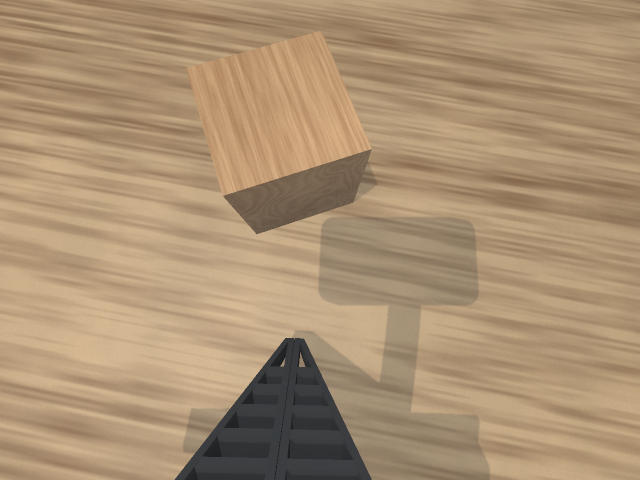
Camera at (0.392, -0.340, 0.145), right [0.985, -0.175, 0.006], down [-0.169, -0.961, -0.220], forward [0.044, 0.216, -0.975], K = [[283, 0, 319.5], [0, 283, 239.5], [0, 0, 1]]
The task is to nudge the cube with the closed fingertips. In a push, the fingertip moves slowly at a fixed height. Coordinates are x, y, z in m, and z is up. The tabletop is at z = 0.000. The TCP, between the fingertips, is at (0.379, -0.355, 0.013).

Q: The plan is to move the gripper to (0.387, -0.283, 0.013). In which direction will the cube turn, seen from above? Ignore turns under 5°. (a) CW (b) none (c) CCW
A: b
